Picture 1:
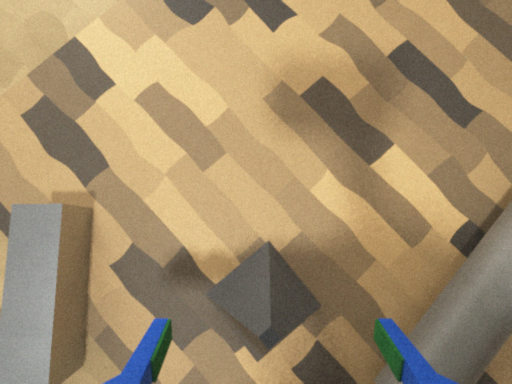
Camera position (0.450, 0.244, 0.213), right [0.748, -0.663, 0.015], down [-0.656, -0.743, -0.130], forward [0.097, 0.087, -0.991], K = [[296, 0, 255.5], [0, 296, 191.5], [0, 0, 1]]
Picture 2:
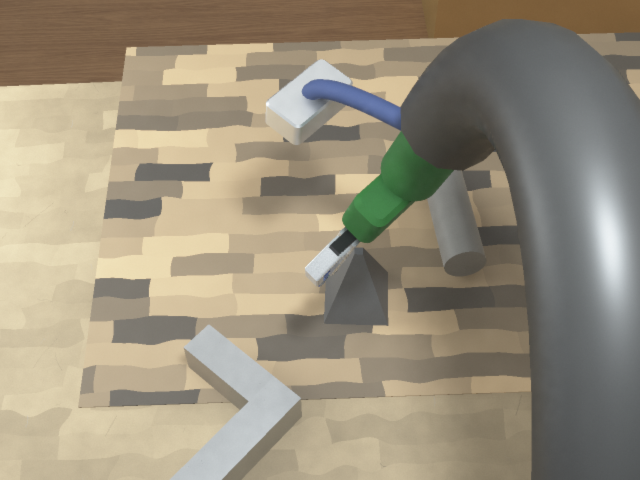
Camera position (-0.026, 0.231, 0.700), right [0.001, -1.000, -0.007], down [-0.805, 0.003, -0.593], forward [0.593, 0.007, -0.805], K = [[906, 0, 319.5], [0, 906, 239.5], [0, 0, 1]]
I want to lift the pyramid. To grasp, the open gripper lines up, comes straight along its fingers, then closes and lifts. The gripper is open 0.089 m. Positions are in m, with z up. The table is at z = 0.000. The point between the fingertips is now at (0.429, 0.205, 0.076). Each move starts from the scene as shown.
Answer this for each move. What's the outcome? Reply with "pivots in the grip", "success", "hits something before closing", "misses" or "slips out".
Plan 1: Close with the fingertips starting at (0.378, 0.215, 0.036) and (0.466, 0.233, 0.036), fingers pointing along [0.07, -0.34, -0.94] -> slips out
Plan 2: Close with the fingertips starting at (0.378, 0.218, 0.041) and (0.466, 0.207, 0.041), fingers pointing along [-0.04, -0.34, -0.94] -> success
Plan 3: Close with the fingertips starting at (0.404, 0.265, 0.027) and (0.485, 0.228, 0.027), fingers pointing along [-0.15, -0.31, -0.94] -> misses
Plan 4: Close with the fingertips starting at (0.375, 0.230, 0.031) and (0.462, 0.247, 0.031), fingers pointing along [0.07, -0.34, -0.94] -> misses
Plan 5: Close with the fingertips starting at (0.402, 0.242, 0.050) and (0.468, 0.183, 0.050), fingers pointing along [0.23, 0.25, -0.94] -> slips out
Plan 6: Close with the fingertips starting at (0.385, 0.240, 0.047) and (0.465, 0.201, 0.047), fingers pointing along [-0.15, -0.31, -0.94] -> slips out
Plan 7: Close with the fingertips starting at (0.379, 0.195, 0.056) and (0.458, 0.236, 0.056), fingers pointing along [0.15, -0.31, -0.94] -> slips out
